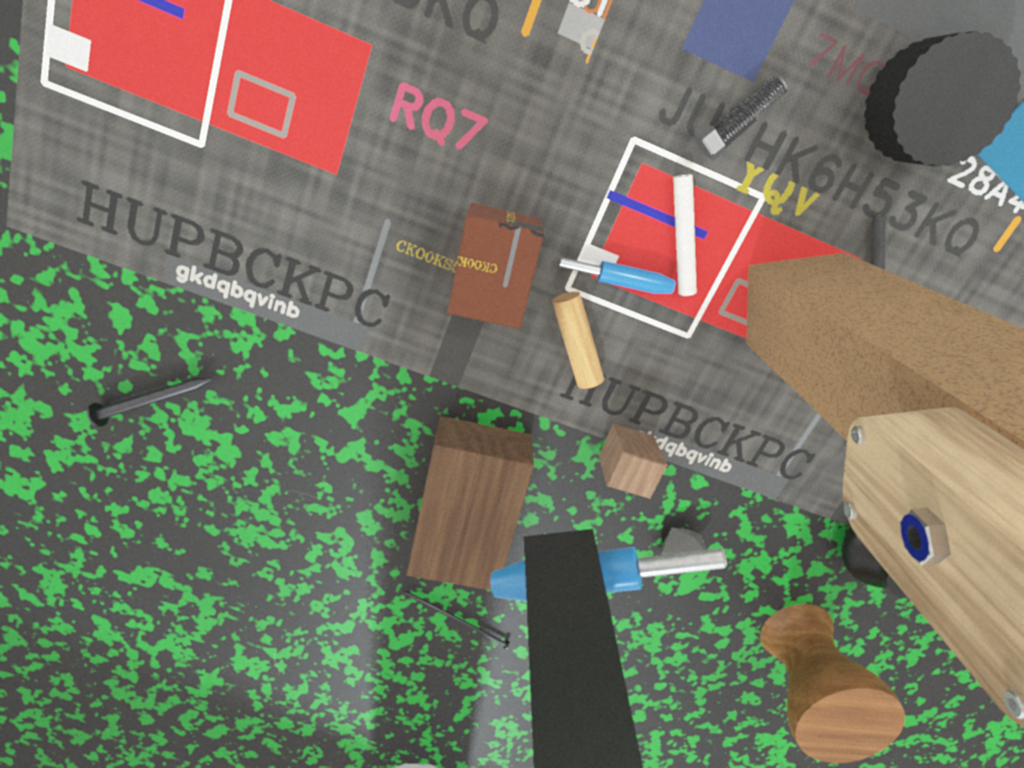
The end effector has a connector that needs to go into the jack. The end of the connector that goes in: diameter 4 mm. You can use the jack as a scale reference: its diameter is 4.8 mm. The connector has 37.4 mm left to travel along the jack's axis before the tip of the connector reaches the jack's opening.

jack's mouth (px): [914, 537]
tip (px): [725, 557]
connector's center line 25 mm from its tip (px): [604, 571]
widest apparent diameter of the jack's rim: 25 px
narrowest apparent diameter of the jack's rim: 13 px
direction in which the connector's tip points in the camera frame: [0.95, -0.19, -0.26]
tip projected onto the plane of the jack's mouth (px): [912, 537]
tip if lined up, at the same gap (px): [726, 557]

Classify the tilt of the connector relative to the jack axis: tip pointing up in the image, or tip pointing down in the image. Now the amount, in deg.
0°

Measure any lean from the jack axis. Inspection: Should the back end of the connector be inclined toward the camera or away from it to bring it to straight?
The back end should be inclined 13° toward the camera.

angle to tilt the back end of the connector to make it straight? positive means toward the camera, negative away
+13°

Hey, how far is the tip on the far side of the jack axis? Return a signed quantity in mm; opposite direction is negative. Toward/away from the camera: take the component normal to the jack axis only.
+0.7

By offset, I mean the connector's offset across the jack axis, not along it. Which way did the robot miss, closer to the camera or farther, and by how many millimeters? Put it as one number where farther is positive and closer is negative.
+0.7 mm
